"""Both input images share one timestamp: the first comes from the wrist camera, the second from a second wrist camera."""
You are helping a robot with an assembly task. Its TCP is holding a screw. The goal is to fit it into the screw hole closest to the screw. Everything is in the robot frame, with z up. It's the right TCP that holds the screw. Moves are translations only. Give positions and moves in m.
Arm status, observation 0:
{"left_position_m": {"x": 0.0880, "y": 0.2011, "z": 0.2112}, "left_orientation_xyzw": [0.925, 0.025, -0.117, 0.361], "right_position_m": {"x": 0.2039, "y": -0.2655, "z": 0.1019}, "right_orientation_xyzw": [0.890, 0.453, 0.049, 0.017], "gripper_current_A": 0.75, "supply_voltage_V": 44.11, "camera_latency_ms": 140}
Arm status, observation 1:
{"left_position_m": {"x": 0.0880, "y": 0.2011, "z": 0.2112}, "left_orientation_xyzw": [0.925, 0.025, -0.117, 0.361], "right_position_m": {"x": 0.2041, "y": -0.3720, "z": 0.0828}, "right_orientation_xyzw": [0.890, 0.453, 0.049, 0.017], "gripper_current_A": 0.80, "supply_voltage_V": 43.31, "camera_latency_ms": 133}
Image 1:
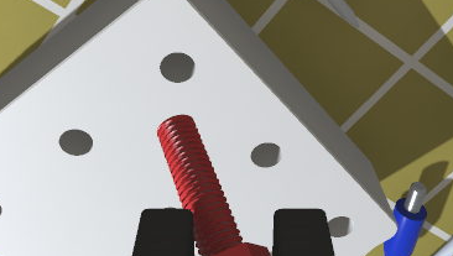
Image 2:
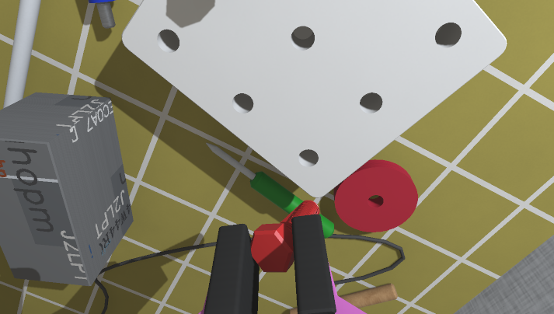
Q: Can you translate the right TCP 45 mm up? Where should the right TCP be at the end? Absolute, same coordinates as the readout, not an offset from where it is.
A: {"x": 0.2041, "y": -0.3720, "z": 0.1278}
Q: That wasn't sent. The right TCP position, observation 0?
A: {"x": 0.2039, "y": -0.2655, "z": 0.1019}
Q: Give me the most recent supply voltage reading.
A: 43.31 V
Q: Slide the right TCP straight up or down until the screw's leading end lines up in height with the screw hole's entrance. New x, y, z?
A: {"x": 0.2041, "y": -0.3720, "z": 0.0531}
